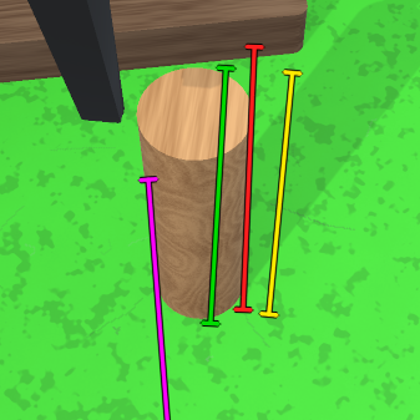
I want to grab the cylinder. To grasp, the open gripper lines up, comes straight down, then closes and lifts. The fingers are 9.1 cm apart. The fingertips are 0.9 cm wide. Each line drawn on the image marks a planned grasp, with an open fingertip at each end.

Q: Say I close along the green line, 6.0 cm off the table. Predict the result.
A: It's held firmly, and lifts cleanly.
